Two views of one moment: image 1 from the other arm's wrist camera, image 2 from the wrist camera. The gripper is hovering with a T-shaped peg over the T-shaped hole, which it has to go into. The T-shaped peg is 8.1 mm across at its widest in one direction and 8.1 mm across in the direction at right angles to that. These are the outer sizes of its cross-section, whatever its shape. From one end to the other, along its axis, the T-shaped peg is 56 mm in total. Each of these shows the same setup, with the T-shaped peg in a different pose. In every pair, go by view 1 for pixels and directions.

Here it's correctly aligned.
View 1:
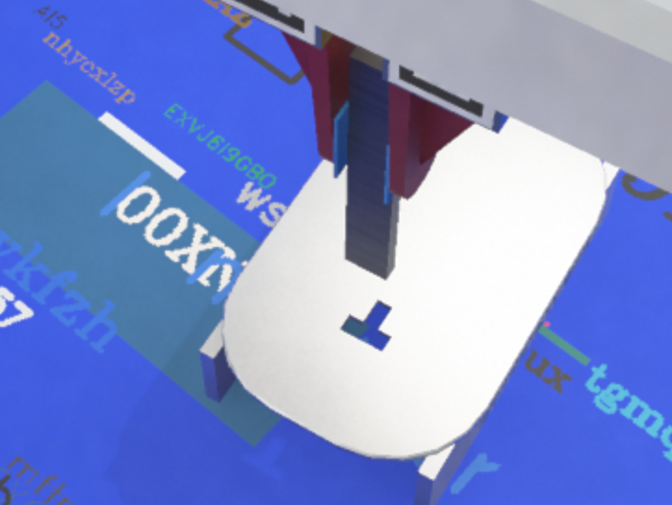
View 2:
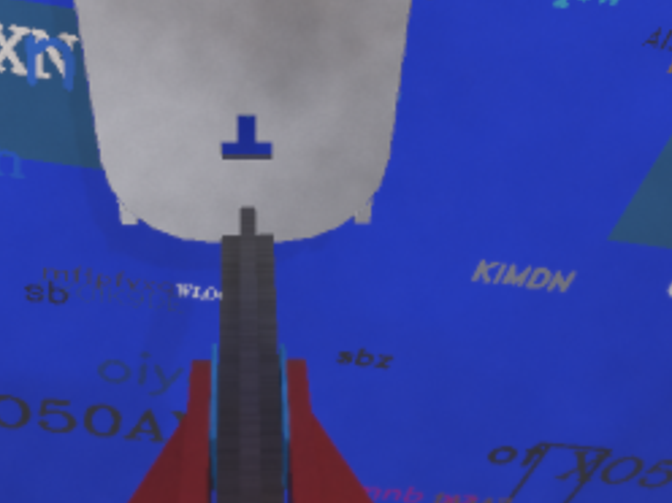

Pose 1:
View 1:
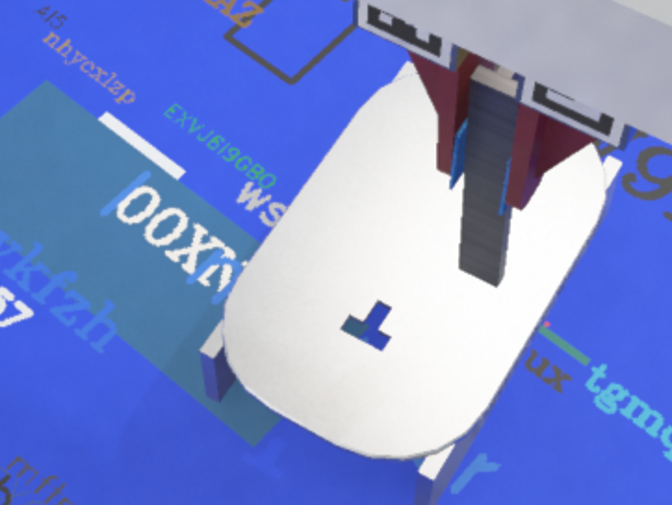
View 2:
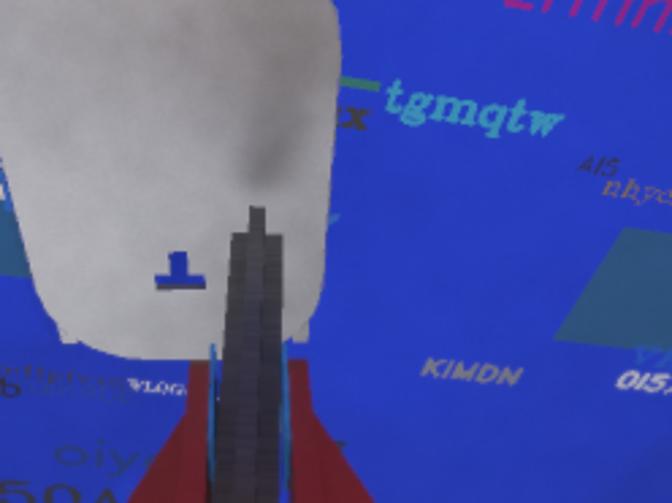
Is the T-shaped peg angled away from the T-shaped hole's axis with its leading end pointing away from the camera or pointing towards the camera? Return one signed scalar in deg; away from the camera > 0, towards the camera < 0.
-1
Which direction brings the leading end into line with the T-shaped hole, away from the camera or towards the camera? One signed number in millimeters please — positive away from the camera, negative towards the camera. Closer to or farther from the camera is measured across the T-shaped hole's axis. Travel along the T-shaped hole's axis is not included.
-10
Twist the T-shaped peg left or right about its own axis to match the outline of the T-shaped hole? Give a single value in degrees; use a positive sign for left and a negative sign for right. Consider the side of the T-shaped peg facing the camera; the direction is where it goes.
0
